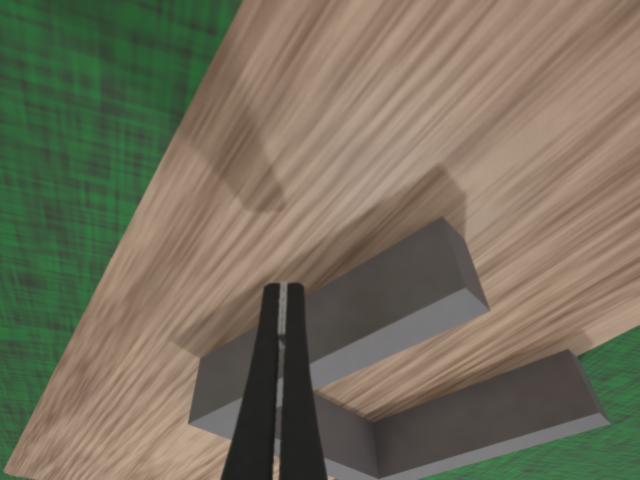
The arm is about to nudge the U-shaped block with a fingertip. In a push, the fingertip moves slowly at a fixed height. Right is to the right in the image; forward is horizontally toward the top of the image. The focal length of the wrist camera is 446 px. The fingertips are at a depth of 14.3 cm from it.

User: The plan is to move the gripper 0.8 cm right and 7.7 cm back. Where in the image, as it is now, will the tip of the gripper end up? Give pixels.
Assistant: (312, 399)

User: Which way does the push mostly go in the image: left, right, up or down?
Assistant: down

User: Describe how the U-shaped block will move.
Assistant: It slides, and turns counterclockwise by about 10° (seen from above).
